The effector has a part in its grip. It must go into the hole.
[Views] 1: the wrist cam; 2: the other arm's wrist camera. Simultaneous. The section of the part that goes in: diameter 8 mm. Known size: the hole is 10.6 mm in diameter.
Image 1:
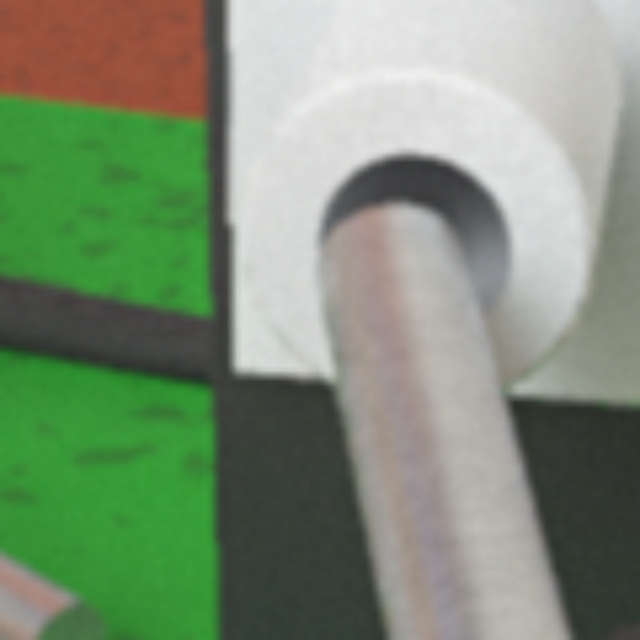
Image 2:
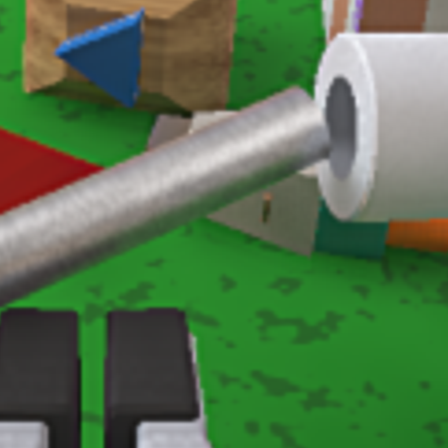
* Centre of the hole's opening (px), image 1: [415, 249]
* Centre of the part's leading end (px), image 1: [389, 268]
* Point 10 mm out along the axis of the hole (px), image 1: [390, 322]
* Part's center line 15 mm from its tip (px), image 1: [435, 460]
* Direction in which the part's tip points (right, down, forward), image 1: [-0.18, -0.76, 0.62]
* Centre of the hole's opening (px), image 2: [340, 127]
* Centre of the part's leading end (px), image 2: [308, 123]
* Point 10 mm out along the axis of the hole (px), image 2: [244, 129]
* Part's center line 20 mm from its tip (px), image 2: [131, 203]
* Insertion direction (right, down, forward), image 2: [0.99, 0.00, 0.11]
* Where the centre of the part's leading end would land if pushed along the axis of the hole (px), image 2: [337, 123]
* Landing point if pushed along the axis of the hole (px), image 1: [397, 247]
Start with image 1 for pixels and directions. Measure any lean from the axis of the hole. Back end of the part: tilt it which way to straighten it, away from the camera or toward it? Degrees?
Toward the camera, 11°
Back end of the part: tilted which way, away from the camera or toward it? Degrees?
Away from the camera, 11°
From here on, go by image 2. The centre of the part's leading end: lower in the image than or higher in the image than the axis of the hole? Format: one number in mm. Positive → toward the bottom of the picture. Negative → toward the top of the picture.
-0.5
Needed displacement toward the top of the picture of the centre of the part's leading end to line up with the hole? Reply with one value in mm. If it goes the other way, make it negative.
-0.5
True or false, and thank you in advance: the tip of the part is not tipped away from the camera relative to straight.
False
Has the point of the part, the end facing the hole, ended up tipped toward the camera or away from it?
Away from it
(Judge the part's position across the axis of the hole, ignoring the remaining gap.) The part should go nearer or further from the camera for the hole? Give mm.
Nearer, 0.9 mm.
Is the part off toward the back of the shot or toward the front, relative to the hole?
Toward the back
